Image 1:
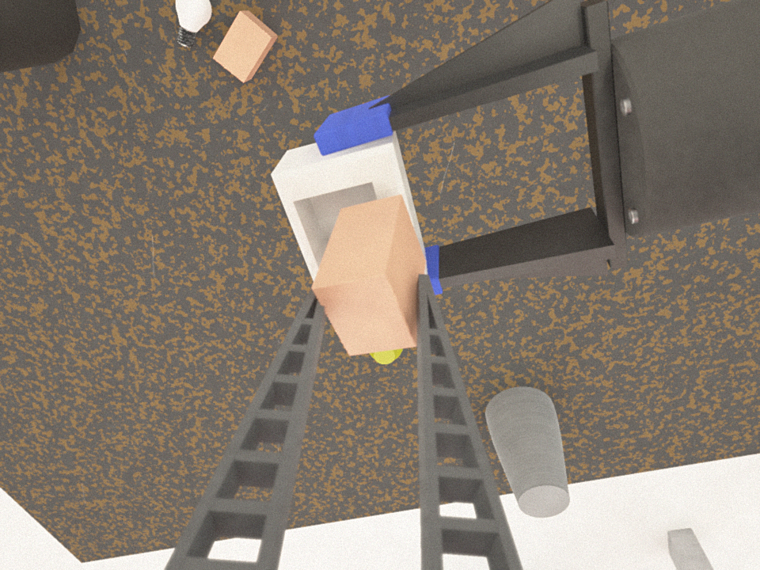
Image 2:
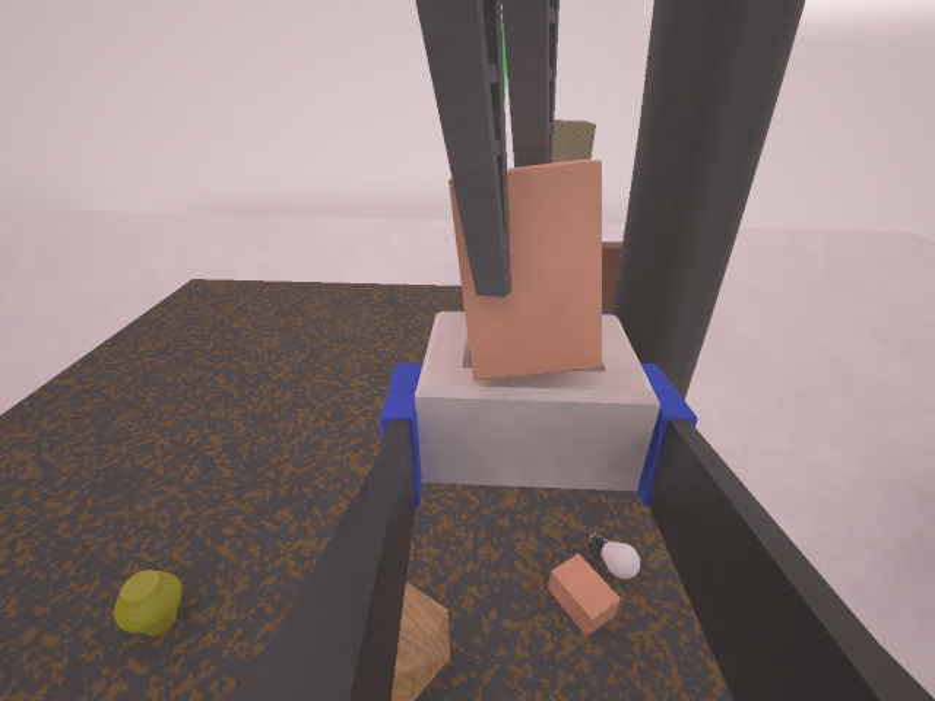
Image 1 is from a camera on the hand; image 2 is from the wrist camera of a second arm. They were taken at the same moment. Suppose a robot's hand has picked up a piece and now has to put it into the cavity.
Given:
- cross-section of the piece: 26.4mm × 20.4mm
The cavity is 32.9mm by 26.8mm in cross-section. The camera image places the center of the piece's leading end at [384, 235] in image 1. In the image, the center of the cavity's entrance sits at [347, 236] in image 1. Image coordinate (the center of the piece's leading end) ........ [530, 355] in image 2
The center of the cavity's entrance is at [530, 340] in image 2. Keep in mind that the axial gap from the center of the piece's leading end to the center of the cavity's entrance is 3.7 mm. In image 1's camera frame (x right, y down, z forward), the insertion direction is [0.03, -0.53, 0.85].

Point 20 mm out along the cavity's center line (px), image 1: [341, 265]
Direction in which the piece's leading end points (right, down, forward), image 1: [0.13, -0.64, 0.75]
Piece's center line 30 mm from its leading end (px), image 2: [521, 218]
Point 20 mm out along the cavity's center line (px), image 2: [536, 266]
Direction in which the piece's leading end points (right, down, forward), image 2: [0.11, 0.92, 0.38]
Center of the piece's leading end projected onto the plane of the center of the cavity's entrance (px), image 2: [529, 368]
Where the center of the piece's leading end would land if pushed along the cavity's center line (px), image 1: [385, 230]

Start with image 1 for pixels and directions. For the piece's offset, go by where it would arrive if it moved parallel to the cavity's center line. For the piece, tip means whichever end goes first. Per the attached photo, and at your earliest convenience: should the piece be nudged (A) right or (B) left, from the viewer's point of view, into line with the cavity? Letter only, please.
B

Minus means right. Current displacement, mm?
-12.3 mm

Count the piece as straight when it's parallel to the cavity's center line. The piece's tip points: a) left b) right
b

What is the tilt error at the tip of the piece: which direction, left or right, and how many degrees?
Right, 5°

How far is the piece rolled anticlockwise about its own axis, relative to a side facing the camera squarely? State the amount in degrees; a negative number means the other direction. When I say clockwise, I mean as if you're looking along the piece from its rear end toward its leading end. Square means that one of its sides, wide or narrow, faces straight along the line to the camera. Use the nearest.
30

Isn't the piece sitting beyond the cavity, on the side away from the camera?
No

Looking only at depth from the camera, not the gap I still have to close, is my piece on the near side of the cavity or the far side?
It's on the near side.

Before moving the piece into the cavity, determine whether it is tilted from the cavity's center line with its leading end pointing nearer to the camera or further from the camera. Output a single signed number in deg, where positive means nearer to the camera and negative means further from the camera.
9

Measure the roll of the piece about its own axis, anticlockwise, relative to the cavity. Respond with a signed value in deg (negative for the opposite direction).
4

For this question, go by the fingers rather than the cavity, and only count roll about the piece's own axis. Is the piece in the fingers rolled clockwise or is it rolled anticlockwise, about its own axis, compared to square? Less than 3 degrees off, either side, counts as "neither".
Anticlockwise
